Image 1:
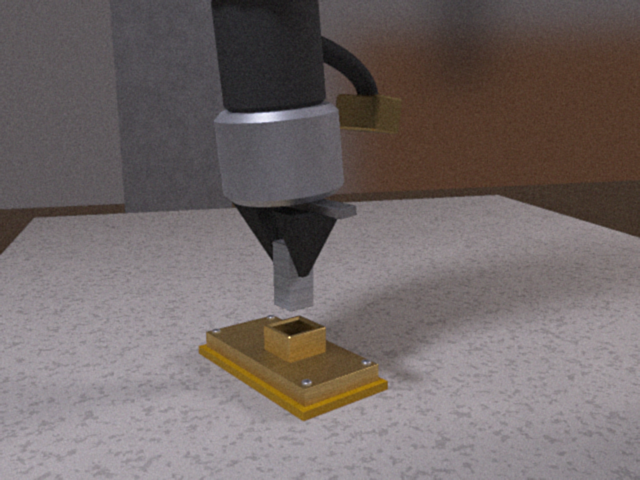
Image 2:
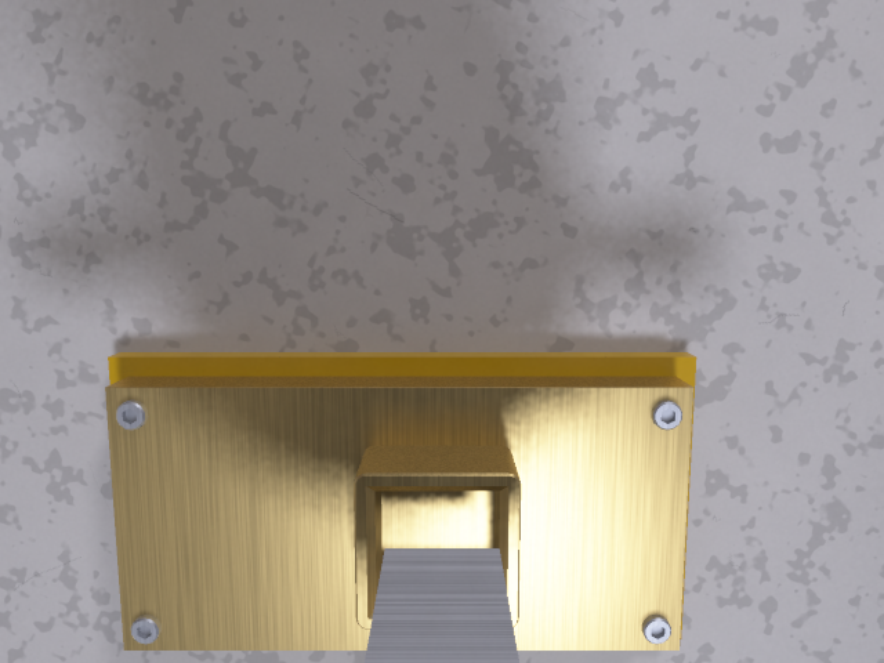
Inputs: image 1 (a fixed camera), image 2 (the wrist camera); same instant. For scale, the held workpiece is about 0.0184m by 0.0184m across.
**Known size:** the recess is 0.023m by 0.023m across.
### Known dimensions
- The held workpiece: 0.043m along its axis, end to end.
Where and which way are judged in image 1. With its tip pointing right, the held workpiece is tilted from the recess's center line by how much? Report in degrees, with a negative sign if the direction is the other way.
0
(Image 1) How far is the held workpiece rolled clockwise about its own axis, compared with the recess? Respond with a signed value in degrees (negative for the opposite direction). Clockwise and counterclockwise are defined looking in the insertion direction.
0
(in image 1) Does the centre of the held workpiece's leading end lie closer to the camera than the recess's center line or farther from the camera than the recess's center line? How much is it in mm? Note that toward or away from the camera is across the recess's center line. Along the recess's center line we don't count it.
1.3 mm closer
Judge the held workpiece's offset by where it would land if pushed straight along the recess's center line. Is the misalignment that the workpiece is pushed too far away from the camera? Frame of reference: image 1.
No
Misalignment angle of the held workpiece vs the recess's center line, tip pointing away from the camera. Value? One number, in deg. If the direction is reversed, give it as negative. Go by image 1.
0
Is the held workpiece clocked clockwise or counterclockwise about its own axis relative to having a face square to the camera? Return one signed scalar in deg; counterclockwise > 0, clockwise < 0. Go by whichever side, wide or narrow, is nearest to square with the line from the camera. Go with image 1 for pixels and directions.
35
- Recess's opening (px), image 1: (294, 325)
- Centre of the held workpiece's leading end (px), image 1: (293, 305)
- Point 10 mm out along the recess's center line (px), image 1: (294, 311)
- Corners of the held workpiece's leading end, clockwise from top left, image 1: (275, 304), (296, 299), (312, 306), (290, 311)
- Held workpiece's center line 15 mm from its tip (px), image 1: (293, 283)
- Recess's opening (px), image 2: (437, 553)
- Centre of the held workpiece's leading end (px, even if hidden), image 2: (442, 600)
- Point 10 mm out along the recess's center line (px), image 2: (437, 580)
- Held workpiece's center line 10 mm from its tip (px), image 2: (442, 635)
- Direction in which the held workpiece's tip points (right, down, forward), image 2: [0.00, -0.15, 0.99]
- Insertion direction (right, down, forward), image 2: [0.00, -0.14, 0.99]
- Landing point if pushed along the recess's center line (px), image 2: (442, 559)
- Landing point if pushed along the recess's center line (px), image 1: (294, 326)
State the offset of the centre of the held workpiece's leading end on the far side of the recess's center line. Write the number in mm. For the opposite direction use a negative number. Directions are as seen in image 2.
1.1
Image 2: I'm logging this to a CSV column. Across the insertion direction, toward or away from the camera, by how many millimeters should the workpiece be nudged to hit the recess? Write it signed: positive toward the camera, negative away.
1.1
